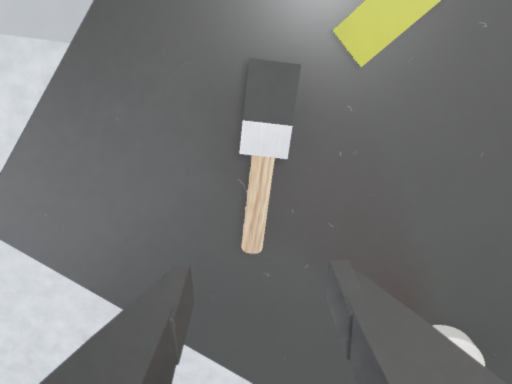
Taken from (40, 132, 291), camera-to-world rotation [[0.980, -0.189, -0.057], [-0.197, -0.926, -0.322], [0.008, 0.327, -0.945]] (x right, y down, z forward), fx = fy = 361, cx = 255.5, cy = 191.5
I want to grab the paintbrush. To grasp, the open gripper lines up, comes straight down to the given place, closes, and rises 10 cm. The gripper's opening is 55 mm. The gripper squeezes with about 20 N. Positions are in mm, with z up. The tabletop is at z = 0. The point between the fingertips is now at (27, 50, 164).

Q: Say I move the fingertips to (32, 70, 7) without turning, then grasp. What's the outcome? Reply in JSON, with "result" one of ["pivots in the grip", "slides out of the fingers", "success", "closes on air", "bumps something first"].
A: {"result": "success"}

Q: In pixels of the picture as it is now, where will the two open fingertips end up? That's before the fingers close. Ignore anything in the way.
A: (223, 151) and (292, 149)
